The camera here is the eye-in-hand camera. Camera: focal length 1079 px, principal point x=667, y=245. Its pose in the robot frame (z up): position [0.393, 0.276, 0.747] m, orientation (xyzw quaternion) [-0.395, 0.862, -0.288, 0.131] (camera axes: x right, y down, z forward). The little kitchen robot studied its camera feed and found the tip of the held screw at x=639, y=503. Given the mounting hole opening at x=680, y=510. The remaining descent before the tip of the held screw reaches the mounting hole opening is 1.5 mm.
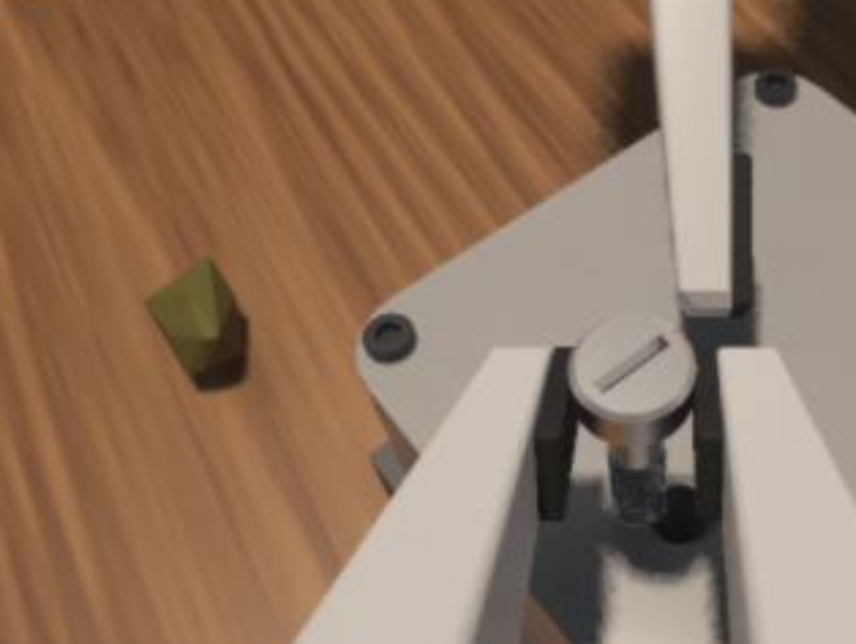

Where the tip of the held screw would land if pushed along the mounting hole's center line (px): x=639, y=509
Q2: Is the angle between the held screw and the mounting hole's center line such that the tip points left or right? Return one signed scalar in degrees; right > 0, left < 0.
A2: 0
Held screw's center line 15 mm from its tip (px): x=635, y=435
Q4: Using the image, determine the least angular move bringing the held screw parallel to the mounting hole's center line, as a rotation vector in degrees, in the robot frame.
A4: [-1, -2, 0]
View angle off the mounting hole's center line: 23 degrees
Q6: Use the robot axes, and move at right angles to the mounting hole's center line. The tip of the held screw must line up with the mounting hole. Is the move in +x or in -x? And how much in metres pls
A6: 0.0030 m -x
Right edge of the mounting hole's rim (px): x=711, y=510
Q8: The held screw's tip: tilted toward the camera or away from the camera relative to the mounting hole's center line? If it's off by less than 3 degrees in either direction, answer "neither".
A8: neither
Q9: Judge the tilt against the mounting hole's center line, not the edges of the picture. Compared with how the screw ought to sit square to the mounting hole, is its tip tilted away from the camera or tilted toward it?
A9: Toward it
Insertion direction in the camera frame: [0.00, 0.60, 0.80]
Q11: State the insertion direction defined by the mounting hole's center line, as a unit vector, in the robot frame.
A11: [0.00, 0.00, -1.00]
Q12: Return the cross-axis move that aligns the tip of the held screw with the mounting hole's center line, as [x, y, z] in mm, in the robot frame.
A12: [-3.0, -3.3, 0.0]
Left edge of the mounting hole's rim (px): x=648, y=510
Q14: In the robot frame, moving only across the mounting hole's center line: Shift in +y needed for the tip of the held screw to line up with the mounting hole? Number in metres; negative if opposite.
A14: -0.0033
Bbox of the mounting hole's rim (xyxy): [648, 480, 711, 541]
